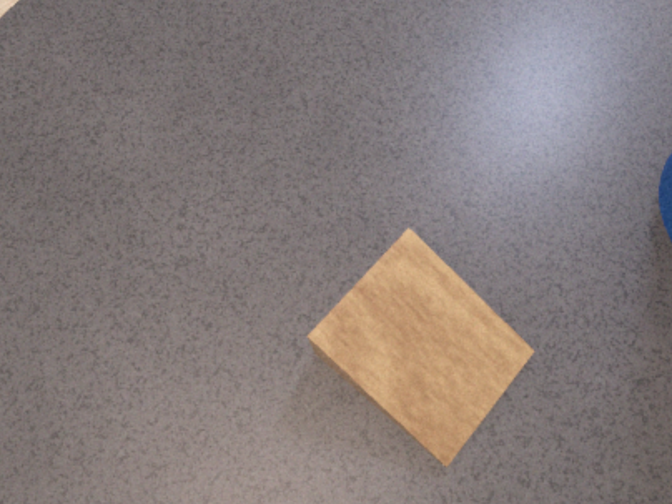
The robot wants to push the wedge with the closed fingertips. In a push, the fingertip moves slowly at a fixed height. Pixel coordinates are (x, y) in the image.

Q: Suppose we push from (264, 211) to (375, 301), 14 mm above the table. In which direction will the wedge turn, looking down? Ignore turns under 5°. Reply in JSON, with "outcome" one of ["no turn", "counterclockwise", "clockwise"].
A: {"outcome": "no turn"}
